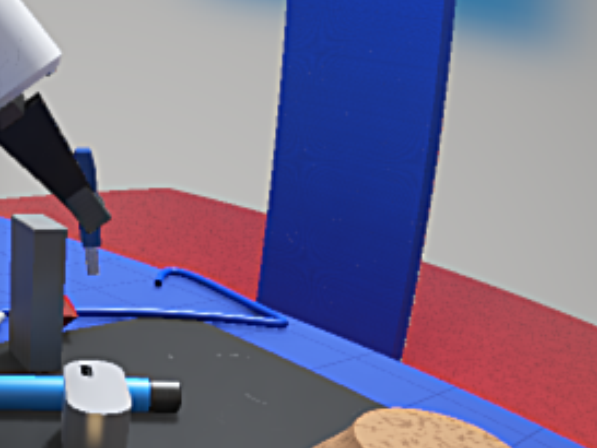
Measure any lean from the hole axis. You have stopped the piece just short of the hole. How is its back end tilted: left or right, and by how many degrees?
Left, 7.3°
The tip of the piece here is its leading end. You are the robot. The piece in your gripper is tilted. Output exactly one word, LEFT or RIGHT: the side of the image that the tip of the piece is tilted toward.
RIGHT
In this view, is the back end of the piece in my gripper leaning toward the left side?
Yes
